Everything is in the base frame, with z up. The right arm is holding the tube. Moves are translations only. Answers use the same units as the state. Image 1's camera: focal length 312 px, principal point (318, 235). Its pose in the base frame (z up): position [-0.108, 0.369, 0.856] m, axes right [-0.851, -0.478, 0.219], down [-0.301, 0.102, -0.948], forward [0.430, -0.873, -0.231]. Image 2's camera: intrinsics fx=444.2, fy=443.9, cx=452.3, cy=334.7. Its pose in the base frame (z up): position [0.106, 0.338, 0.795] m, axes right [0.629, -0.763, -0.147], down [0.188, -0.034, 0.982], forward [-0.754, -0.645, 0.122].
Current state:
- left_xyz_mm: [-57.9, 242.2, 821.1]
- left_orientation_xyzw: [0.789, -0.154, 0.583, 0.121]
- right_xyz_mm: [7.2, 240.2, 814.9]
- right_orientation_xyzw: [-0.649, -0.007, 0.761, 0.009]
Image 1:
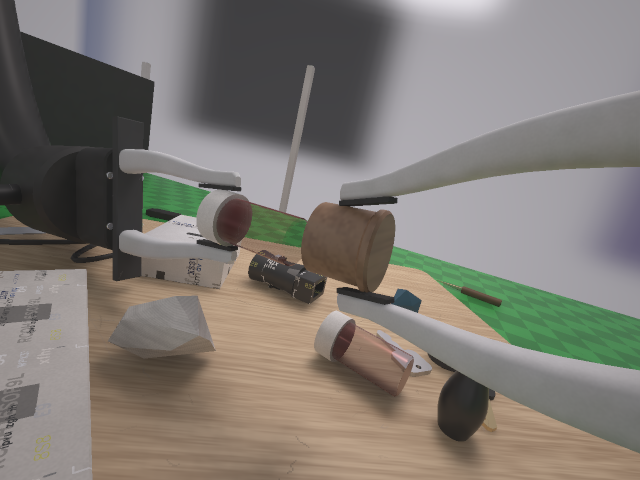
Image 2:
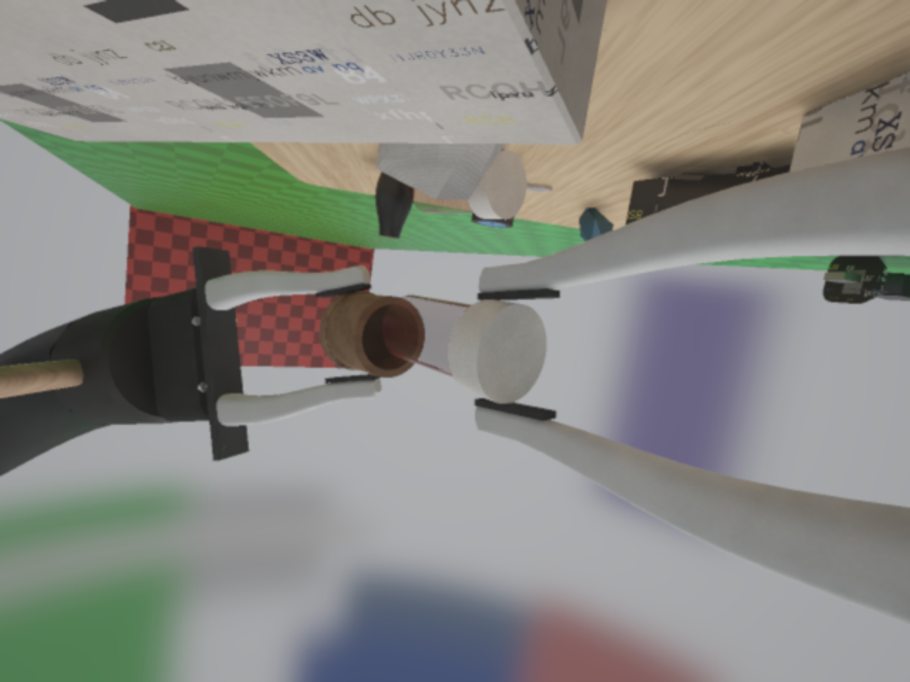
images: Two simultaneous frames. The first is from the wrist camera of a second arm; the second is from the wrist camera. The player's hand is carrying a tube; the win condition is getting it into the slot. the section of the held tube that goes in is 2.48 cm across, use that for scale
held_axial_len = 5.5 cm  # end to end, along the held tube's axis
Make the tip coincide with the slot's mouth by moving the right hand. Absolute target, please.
[-3.9, 240.0, 821.3]
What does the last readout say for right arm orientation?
[-0.649, -0.007, 0.761, 0.009]
